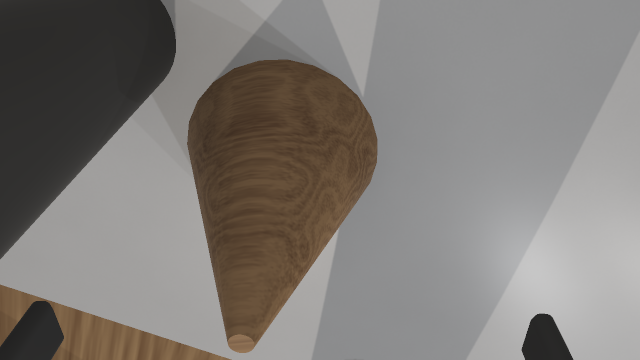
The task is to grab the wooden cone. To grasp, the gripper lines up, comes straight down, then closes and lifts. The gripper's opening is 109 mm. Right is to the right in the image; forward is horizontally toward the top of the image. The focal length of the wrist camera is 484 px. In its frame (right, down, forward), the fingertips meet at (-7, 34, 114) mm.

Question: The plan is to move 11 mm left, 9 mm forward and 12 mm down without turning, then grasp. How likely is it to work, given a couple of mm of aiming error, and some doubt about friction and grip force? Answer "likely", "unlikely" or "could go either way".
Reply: likely

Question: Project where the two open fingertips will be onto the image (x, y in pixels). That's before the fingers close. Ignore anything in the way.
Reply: (31, 254) and (471, 264)

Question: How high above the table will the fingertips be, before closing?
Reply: 62 mm

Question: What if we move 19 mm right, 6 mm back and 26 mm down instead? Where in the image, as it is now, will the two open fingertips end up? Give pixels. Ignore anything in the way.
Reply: (175, 266) and (559, 275)

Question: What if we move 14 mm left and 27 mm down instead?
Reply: (59, 244) and (440, 252)
